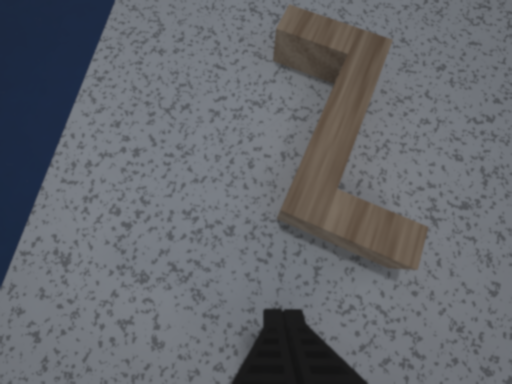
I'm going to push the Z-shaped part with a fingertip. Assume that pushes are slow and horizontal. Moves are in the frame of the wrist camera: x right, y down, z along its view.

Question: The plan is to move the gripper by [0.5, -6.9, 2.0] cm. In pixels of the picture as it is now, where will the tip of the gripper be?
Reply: [287, 164]

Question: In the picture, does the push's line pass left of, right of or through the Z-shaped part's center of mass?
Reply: Left of it

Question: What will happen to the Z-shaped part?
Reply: It slides, and turns clockwise by about 10° (seen from above).

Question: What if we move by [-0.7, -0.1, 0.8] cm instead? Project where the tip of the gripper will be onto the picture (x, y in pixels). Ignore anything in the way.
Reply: [265, 311]

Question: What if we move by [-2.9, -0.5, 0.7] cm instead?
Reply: [216, 301]

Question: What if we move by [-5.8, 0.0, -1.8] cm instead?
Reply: [124, 349]
